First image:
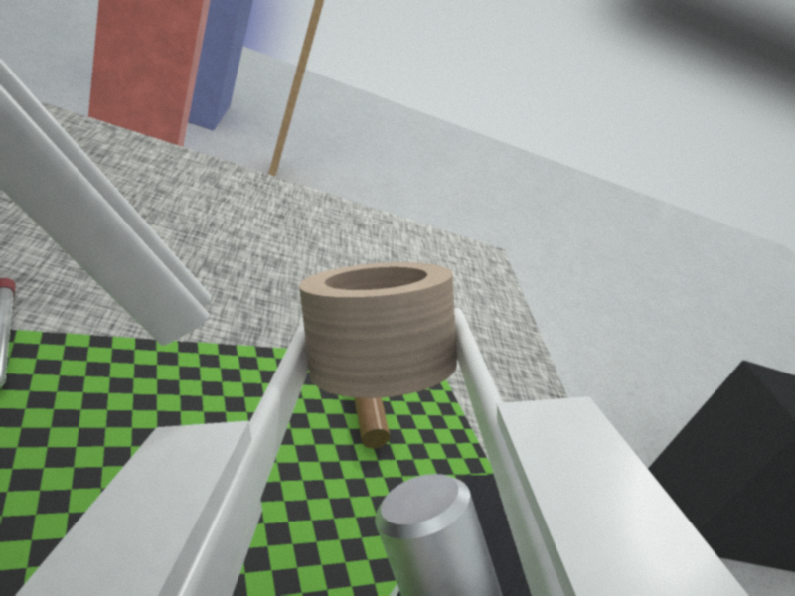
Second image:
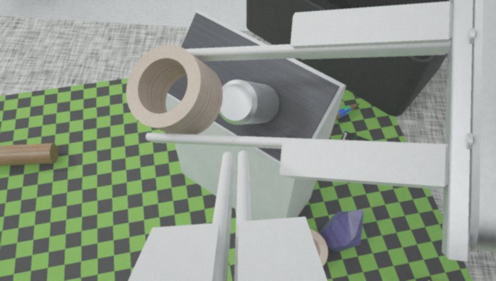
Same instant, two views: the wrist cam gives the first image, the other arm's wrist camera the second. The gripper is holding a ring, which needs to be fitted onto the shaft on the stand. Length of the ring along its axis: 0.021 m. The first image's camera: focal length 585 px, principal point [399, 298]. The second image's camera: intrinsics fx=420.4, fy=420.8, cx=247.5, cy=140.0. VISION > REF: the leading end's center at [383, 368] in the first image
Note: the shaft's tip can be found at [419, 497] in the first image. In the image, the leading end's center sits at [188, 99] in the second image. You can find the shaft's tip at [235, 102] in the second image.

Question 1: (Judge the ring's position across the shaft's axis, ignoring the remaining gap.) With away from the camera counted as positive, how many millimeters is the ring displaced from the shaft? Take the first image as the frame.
9.7 mm
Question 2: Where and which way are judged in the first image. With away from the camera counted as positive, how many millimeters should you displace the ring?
-9.7 mm
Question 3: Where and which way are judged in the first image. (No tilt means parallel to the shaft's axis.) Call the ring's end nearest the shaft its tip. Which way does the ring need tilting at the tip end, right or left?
Right
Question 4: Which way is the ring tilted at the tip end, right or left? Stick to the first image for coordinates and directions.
Left
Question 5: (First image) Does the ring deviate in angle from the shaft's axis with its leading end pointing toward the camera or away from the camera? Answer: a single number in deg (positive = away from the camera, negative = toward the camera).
3
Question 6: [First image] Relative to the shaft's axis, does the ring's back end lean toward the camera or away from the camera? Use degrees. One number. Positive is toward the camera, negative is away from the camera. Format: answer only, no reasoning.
3
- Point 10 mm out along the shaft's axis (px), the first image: [406, 459]
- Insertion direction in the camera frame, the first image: [0.30, 0.93, 0.22]
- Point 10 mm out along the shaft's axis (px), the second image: [226, 101]
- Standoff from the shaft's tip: 28.4 mm
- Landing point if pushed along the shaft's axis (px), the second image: [217, 101]
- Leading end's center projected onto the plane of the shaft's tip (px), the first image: [419, 474]
